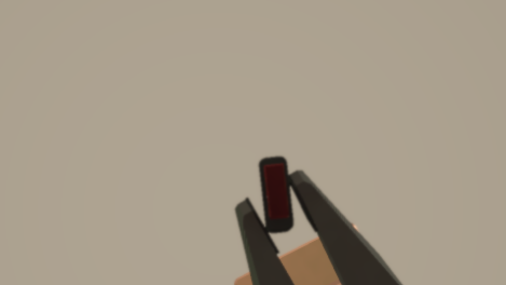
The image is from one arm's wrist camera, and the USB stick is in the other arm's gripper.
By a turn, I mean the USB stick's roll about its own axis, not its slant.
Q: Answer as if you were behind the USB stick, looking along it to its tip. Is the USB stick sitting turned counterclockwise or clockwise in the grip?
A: counterclockwise
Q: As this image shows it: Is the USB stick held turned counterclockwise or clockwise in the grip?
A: clockwise
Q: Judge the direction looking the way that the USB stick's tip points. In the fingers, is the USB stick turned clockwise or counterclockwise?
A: counterclockwise
